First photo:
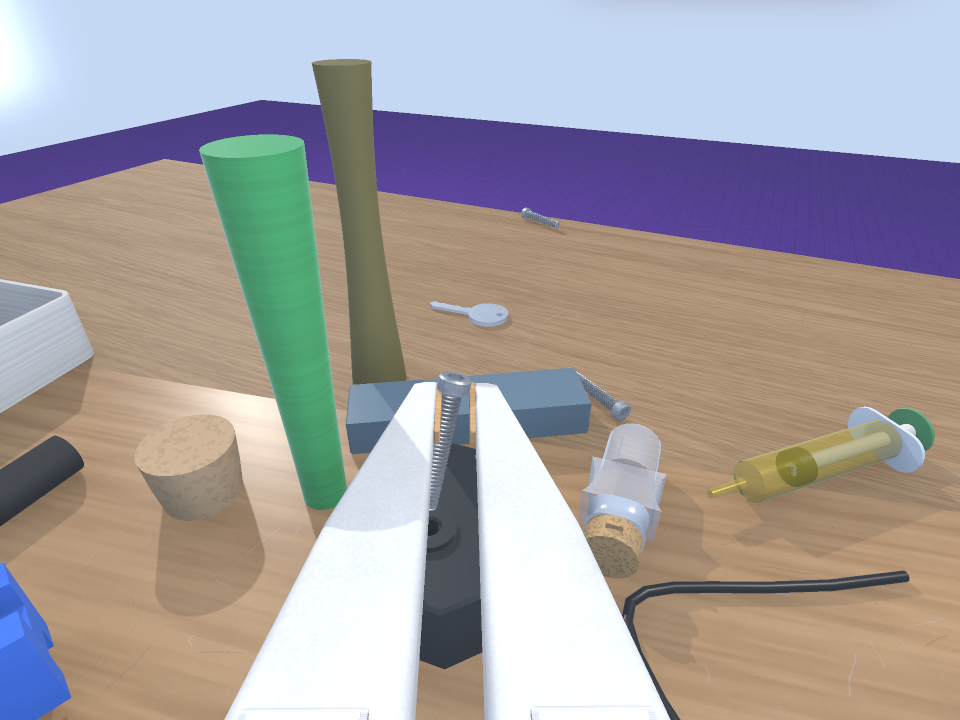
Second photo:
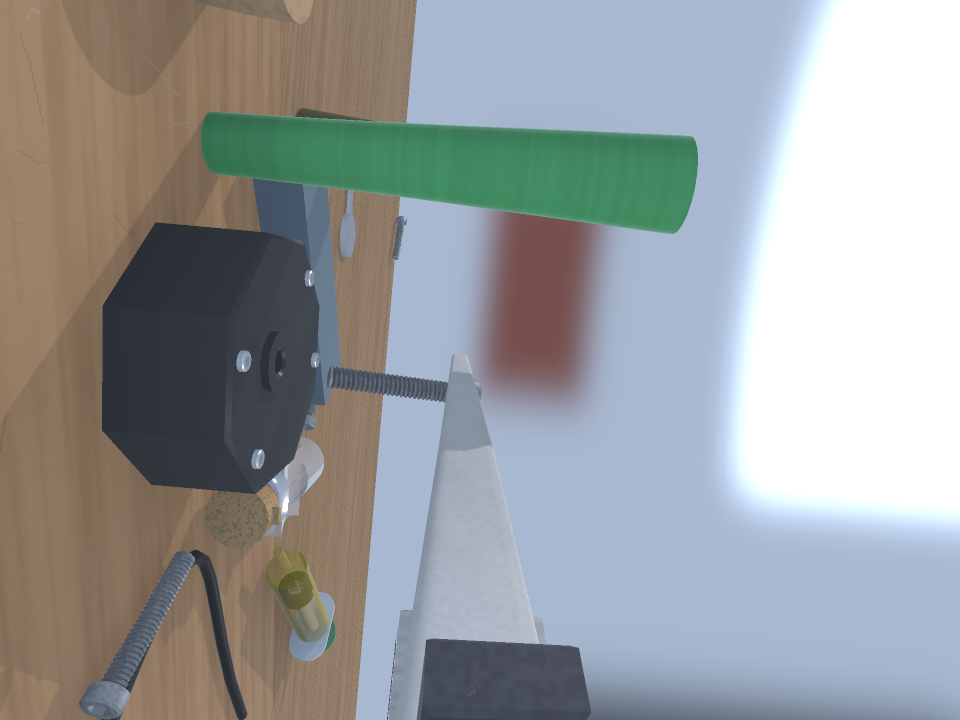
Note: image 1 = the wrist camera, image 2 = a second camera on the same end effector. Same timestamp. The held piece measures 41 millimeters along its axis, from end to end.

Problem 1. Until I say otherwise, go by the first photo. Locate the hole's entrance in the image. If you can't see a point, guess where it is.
[429, 526]

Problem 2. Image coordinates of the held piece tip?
[427, 506]

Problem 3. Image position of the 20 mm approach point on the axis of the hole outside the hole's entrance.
[425, 480]

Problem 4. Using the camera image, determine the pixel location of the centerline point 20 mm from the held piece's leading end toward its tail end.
[440, 445]

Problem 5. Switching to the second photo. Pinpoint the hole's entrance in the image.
[280, 362]

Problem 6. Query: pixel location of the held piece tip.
[328, 376]

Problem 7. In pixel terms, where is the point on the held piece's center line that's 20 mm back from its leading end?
[403, 386]

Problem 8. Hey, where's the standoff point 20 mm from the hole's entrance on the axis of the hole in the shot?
[355, 369]

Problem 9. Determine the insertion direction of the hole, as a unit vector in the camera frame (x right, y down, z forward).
[-1.00, -0.09, 0.00]

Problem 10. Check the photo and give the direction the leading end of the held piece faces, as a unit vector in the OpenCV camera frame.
[-0.92, -0.14, -0.37]

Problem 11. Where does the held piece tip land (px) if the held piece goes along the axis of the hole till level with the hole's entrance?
[274, 371]

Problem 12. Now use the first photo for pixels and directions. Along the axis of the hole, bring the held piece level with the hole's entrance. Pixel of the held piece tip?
[429, 537]

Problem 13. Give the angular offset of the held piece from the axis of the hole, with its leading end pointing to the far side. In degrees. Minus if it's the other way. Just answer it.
-16

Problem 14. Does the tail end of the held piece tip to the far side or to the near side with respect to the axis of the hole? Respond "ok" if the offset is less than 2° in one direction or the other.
far side

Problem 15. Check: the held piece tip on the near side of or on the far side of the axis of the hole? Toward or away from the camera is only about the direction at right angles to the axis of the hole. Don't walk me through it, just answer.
near side

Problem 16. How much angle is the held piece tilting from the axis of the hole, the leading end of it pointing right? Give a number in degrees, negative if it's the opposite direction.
-15

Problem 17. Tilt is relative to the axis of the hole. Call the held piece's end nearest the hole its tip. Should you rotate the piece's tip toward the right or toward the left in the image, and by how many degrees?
Toward the right, 15°
